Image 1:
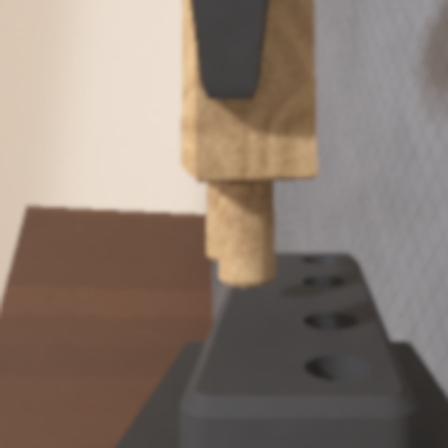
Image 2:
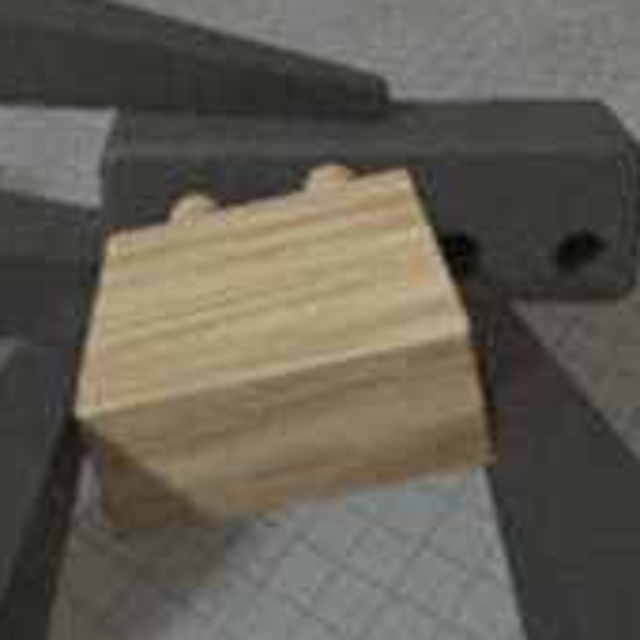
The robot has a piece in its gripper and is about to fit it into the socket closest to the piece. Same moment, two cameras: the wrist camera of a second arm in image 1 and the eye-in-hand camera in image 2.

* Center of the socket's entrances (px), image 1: (334, 341)
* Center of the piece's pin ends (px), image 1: (238, 268)
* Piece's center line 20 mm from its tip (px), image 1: (237, 122)
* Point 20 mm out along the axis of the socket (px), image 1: (333, 185)
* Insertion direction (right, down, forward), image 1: [0.00, 1.00, -0.06]
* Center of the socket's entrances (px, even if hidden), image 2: (230, 259)
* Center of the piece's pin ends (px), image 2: (264, 204)
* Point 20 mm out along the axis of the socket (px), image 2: (227, 347)
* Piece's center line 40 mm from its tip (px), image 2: (284, 408)
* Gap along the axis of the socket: 8.2 mm
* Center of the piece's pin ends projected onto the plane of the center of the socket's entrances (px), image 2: (264, 175)
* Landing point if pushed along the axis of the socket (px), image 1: (237, 329)
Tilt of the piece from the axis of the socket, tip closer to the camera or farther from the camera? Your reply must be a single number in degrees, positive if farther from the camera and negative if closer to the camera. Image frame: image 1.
-2.0
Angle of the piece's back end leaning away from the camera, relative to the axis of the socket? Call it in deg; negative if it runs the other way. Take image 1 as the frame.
2.0
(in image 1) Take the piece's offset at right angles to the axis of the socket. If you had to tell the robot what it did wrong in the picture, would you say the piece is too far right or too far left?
I'd say it's too far left.
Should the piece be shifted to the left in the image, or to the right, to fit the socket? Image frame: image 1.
It should be shifted to the right.
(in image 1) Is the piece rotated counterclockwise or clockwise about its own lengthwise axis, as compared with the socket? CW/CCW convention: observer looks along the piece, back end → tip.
Counterclockwise
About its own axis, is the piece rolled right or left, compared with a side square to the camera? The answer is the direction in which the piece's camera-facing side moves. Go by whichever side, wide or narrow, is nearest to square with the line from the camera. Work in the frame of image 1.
Right
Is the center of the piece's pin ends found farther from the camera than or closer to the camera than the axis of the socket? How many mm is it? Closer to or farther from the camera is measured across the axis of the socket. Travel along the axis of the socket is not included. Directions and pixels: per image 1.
Farther, 5.1 mm
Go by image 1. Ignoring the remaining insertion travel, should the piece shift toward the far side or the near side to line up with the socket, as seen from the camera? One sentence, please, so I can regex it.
It should shift toward the near side.
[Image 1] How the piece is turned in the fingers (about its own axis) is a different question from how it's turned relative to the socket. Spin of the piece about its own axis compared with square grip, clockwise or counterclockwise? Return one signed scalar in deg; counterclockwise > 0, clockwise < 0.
12.4
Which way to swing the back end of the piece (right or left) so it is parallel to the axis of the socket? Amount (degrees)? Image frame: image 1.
Right, 0.8 degrees
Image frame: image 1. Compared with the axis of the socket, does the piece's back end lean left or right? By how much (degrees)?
Left, 0.8 degrees
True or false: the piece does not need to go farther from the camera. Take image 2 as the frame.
False
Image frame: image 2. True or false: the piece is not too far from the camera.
True
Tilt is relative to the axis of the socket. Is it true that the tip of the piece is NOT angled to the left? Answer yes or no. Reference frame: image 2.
no
